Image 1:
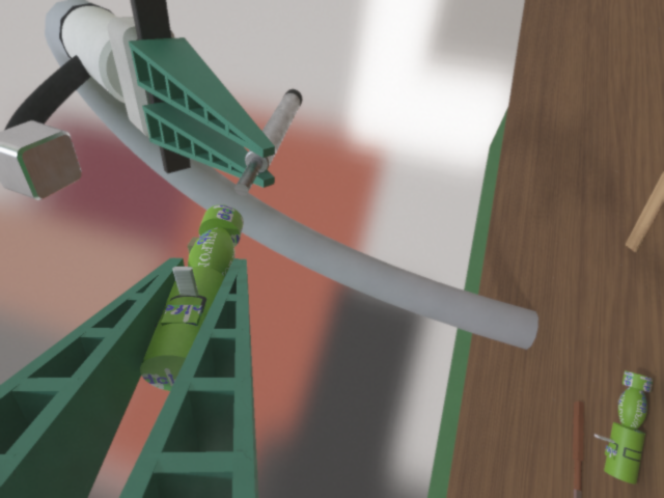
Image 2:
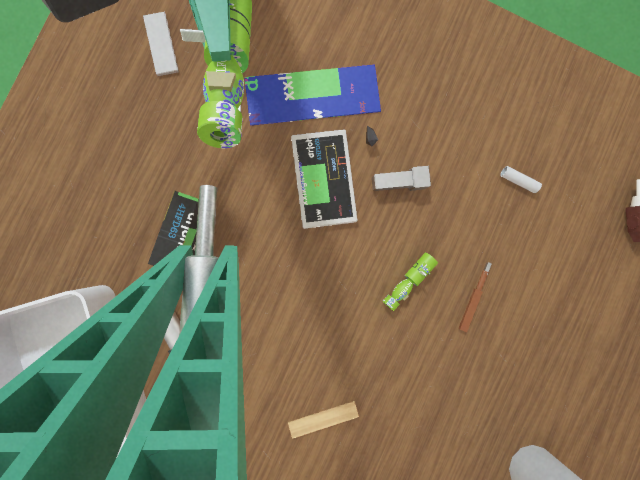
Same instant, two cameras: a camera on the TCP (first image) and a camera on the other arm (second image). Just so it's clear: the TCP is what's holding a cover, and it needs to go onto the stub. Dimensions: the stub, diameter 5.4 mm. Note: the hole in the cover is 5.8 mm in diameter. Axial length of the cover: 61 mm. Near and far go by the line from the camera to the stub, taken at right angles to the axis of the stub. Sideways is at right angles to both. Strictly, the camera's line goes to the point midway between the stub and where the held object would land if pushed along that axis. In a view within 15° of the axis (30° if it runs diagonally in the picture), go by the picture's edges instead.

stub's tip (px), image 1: [241, 189]
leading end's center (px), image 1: [224, 220]
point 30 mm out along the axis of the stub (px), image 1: [214, 237]
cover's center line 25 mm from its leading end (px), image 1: [209, 268]
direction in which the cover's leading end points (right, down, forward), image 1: [-0.03, -0.64, 0.77]
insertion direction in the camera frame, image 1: [0.11, -0.63, 0.76]
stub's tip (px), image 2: [208, 188]
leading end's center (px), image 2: [219, 136]
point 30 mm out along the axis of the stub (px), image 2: [214, 102]
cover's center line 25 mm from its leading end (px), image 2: [224, 76]
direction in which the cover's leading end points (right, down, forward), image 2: [0.02, 0.94, -0.35]
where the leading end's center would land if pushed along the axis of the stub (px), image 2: [216, 186]
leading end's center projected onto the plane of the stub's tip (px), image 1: [238, 195]

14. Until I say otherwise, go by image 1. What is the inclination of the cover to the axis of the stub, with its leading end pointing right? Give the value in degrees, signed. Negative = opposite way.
-7

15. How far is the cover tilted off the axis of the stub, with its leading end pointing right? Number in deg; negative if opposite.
-7

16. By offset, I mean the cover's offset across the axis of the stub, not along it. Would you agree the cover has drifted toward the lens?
No

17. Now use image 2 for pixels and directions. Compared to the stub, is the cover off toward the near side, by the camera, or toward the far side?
Toward the near side, 2 mm.
